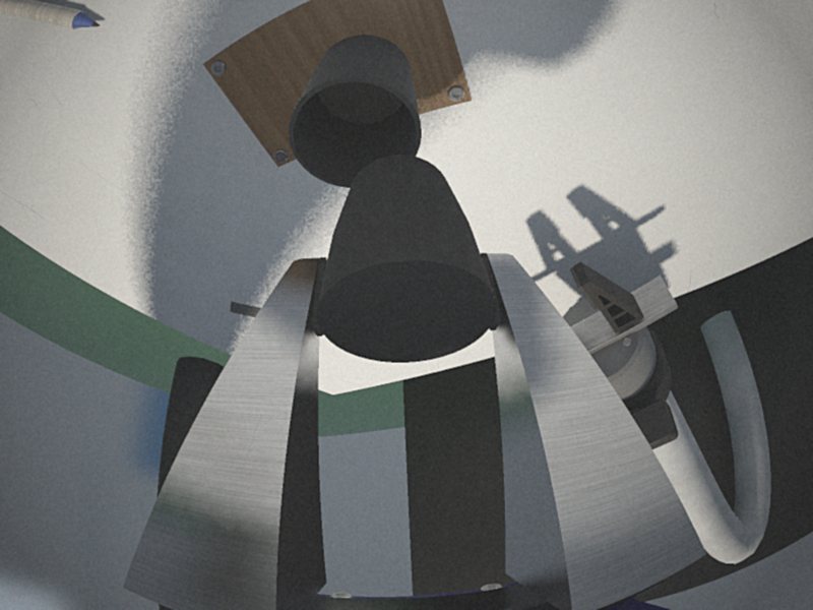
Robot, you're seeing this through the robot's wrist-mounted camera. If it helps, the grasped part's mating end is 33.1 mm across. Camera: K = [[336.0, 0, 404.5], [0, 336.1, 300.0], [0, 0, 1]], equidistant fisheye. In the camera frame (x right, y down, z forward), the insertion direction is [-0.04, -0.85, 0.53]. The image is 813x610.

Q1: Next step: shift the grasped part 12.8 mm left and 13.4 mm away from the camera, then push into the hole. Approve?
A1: Not yet. That move goes the wrong way. Tilt the grasped part's back end 5° away from the camera, pivoting on its leading end. Shift the grasped part 12.8 mm left and 13.4 mm toward the camera. Then slide it straight in.

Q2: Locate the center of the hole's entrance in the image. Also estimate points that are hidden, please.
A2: (354, 138)

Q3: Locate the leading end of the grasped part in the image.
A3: (399, 198)

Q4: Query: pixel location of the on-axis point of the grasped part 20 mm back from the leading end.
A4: (402, 248)

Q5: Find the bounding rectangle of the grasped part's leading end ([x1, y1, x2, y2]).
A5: [349, 154, 449, 235]

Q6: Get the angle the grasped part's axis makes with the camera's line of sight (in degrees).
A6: 36°

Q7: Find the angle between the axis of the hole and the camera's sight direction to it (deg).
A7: 31°

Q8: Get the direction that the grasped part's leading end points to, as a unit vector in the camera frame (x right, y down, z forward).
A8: [-0.05, -0.80, 0.60]

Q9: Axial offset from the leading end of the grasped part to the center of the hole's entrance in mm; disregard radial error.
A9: 9.4 mm

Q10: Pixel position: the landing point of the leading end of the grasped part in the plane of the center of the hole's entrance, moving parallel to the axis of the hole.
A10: (398, 178)
